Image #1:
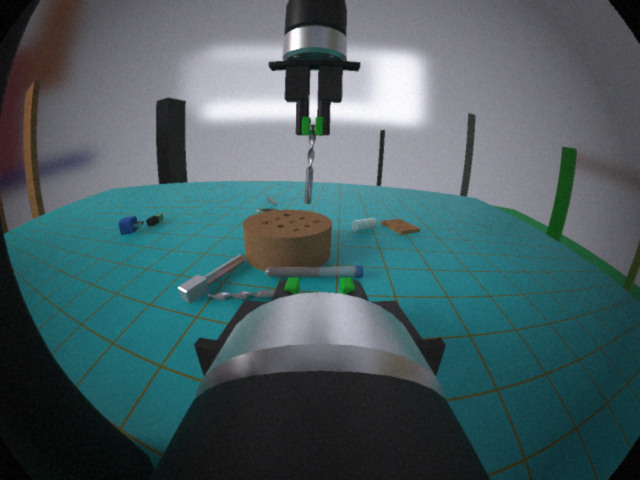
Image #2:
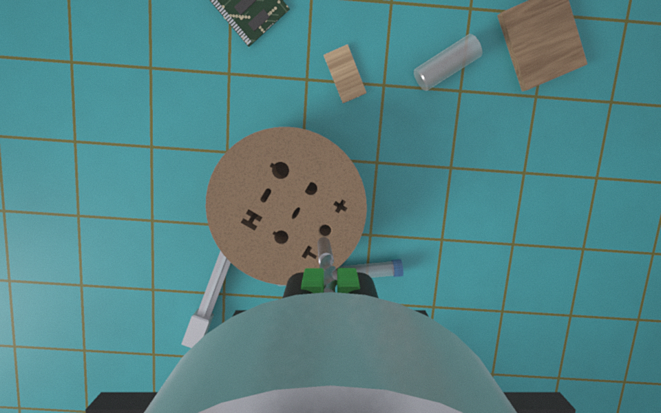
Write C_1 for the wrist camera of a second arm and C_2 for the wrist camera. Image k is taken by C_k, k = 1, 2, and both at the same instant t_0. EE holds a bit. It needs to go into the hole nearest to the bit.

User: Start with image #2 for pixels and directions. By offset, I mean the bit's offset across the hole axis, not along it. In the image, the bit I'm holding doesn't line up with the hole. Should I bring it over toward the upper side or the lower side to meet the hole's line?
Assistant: upper

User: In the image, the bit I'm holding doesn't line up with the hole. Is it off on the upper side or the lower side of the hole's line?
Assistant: lower

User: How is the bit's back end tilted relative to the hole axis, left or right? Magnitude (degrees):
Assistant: 2° right

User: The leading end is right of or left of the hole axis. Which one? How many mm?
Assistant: 0.9 mm left

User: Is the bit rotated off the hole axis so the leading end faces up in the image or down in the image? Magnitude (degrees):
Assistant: 2° down

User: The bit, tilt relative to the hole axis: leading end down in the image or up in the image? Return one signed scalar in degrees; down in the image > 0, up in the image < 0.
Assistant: 2

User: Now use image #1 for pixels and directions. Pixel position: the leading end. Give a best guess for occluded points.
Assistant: (307, 203)

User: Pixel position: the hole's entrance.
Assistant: (308, 225)

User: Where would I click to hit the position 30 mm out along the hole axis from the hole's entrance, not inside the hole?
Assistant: (308, 199)

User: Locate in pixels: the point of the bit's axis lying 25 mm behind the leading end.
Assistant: (309, 180)

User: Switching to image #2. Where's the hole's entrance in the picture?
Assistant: (325, 230)

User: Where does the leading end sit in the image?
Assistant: (323, 243)

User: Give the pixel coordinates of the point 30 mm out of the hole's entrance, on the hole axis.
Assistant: (325, 242)

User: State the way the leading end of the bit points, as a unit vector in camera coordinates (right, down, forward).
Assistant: [-0.05, -0.14, 0.99]

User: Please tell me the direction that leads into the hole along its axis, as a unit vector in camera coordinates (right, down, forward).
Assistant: [-0.01, -0.17, 0.99]

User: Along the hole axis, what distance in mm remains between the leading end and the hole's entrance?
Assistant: 26.2 mm

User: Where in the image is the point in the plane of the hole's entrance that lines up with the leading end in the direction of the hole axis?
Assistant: (324, 232)

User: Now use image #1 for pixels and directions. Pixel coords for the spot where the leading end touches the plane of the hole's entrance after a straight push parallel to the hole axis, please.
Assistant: (307, 226)

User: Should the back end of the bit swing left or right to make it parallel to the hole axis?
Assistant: Left

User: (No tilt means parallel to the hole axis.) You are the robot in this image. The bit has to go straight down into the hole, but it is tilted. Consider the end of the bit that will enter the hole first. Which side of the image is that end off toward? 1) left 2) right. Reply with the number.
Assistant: 1
